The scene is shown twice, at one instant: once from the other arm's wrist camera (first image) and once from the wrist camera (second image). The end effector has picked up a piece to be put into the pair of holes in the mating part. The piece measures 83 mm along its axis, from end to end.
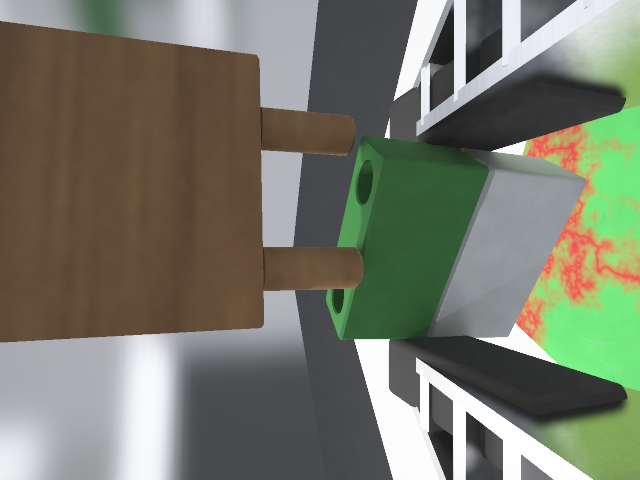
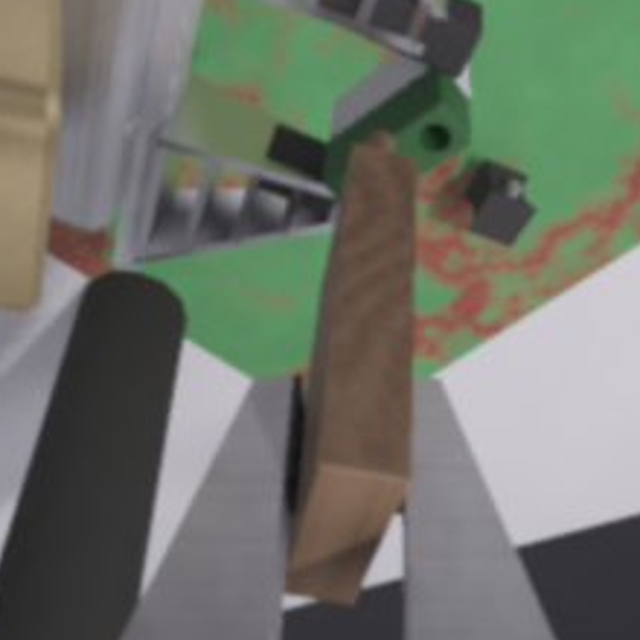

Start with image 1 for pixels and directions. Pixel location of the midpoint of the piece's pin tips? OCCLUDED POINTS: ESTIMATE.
(353, 200)
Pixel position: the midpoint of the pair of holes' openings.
(349, 241)
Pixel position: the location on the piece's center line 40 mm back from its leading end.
(21, 188)
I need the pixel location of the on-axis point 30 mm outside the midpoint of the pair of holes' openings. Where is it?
(129, 230)
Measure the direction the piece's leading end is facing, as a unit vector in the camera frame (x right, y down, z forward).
[0.96, 0.00, 0.27]
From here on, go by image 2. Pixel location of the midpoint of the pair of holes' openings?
(394, 164)
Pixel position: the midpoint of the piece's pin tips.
(368, 184)
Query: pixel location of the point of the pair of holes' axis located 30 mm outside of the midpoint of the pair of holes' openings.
(389, 269)
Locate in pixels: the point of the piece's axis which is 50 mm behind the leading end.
(352, 366)
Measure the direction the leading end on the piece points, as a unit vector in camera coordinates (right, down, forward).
[0.04, -0.77, 0.64]
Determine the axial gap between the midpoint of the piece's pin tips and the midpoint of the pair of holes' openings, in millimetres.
1 mm
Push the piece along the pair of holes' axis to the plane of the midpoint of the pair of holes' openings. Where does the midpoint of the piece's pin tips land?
(368, 182)
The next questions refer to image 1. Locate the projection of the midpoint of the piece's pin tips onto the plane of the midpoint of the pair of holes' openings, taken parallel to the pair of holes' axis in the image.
(358, 200)
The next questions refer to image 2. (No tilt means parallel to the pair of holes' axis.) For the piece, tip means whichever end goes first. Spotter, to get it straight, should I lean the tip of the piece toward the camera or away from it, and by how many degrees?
Toward the camera, 3°
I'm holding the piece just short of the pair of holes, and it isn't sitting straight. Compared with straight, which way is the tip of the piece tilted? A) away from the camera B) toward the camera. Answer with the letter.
A
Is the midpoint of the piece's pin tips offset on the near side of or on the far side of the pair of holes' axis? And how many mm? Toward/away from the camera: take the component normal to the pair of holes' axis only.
Far side, 5 mm
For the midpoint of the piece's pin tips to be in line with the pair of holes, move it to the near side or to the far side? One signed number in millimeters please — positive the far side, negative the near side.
-5
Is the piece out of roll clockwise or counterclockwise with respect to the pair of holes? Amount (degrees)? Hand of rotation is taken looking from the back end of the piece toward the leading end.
Counterclockwise, 39 deg
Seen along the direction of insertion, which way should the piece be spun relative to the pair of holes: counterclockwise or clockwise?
It should be spun clockwise.
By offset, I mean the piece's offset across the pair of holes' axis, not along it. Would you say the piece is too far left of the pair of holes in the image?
Yes
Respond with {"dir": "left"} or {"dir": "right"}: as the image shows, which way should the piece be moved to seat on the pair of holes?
{"dir": "right"}
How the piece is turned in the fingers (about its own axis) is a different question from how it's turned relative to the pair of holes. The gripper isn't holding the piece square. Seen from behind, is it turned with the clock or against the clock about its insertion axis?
It's turned with the clock.
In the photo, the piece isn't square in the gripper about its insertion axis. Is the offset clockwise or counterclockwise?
Clockwise
